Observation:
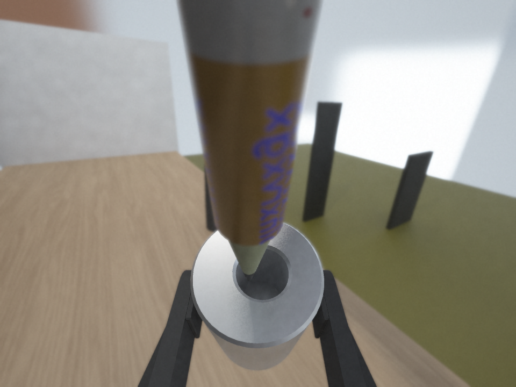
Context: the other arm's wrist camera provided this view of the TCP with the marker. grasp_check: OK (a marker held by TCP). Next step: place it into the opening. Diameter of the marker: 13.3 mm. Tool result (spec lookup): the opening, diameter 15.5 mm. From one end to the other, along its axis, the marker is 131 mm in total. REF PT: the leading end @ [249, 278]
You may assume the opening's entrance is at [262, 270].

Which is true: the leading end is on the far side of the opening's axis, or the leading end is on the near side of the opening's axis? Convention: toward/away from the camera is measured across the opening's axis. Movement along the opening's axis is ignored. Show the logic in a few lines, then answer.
Leading end at [249, 278], opening at [262, 270]
Gap along the axis ≈ 0.2 mm
Pushed straight in, it lands at [249, 279]
Its miss has a component of 8.1 px to the near side
Scale that way ≈ 3.42 px/mm
Offset = 8.1 / 3.42 = 2.4 mm
=> Near side
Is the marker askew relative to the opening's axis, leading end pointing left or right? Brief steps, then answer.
Leading end at [249, 278]
50 mm back along its center line: [249, 107]
If it were straight, that would be at [238, 114]
The difference has a component of 11.2 px right
At about 8.13 px/mm, that's 11.2 / 8.13 = 1.4 mm
Its rear end leans asin(1.4 / 50) = 2° that way, so its leading end points left
=> Left
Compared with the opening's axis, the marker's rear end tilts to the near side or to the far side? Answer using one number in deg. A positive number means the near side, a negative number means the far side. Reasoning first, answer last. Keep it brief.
Leading end at [249, 278]
50 mm back along its center line: [249, 107]
If it were straight, that would be at [238, 114]
The difference has a component of 7.6 px to the far side
At about 4.11 px/mm, that's 7.6 / 4.11 = 1.8 mm
Its rear end leans asin(1.8 / 50) = 2° that way, so its leading end points to the near side
=> -2
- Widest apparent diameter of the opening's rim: 54 px
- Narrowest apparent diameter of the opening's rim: 51 px
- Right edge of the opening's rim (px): [288, 270]
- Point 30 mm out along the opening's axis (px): [264, 205]
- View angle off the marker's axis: 24°
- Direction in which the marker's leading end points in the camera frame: [-0.03, 0.69, 0.72]
